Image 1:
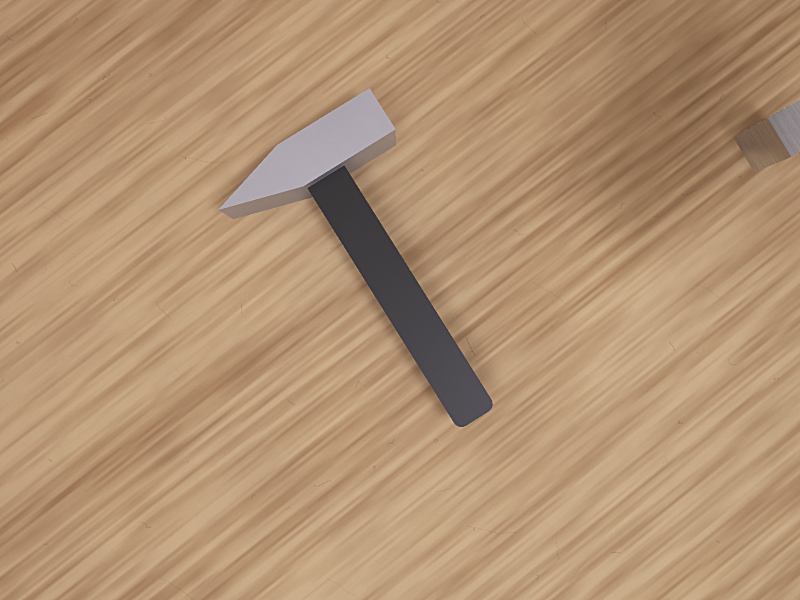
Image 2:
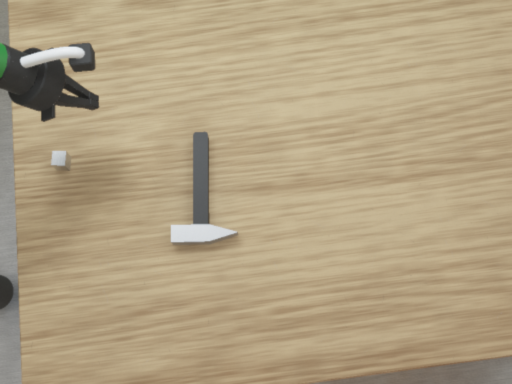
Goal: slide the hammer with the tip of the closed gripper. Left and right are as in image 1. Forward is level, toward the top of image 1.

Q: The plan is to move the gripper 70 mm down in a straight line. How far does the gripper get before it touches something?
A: All the way
